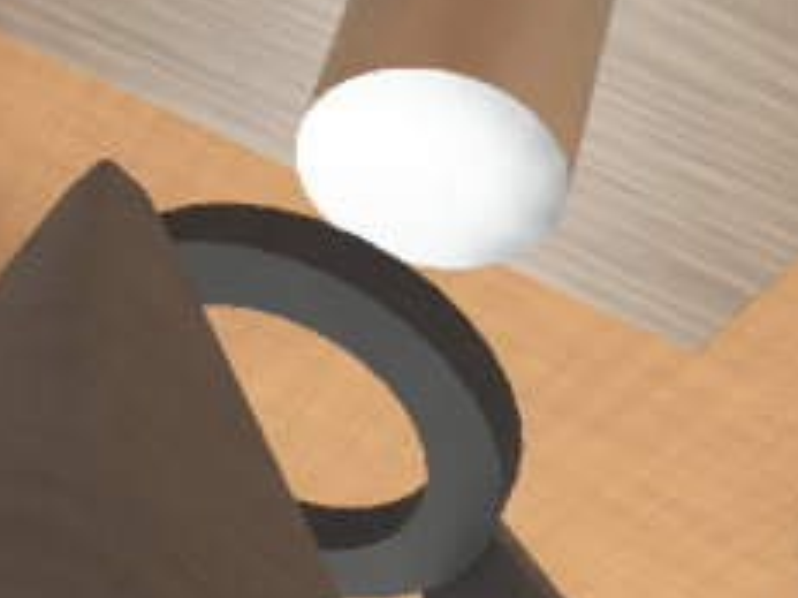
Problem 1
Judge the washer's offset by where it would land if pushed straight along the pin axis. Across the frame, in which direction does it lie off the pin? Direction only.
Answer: left
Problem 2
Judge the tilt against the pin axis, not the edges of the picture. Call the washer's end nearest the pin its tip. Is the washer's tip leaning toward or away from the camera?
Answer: It's leaning away from the camera.
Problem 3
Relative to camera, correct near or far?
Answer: Near
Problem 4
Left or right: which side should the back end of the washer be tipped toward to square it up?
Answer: Right
